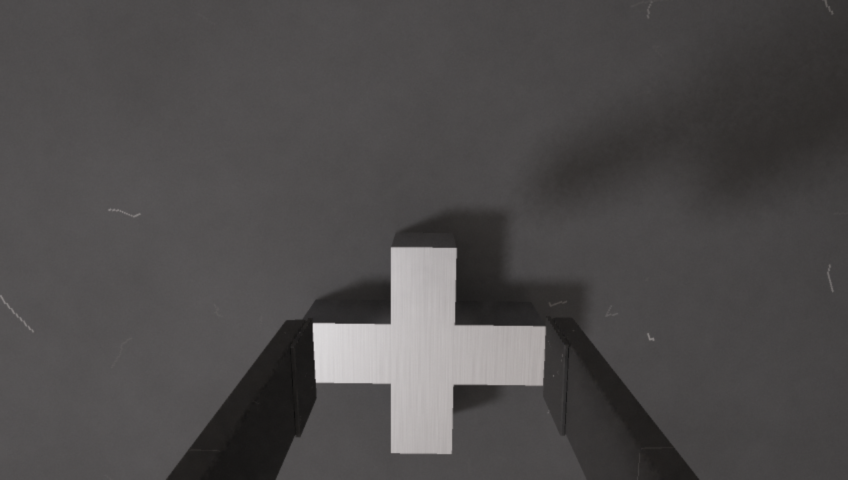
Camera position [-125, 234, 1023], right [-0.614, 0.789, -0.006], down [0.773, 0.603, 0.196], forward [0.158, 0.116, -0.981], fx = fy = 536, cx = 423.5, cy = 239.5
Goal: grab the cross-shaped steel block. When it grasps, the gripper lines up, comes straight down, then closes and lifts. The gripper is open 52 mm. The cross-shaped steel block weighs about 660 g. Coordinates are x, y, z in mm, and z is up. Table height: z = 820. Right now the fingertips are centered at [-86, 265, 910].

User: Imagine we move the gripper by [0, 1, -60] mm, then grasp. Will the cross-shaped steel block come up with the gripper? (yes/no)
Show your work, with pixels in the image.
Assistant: Open fingertips: [354, 287] and [509, 286]
Their height above the table: 30 mm
Way in: clear.
Between the pads: nothing. They close 2 mm short of it.
Answer: no

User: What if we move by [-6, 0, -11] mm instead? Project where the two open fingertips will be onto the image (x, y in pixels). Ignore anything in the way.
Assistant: [337, 322] and [550, 320]

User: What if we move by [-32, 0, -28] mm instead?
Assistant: [405, 227] and [599, 225]
